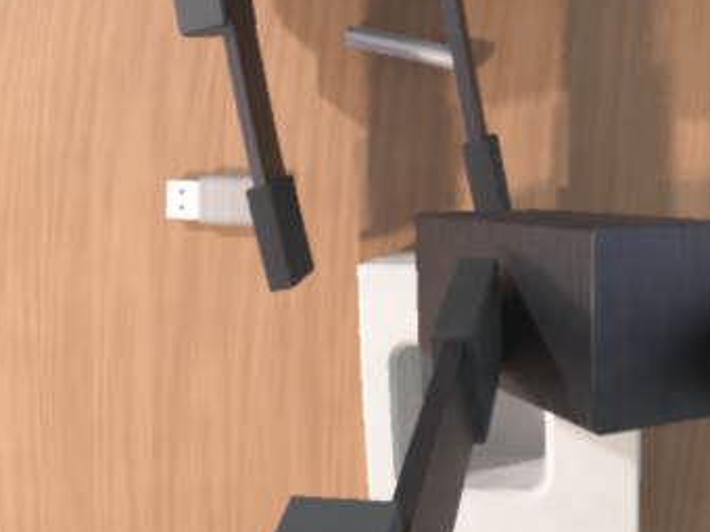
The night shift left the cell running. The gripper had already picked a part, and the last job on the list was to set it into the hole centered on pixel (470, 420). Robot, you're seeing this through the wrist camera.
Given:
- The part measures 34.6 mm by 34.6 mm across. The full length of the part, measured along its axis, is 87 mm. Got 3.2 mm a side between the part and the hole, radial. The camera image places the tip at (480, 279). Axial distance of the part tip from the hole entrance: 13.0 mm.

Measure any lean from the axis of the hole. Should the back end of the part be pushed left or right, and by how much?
Left, 32°
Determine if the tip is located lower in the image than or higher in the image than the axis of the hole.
higher
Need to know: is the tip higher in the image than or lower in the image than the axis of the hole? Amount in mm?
higher, 40.5 mm
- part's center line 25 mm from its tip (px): (523, 289)
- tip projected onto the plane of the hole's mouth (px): (488, 273)
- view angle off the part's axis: 24 degrees
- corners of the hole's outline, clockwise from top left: (393, 346), (543, 347), (546, 492), (401, 488)
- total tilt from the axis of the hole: 32 degrees
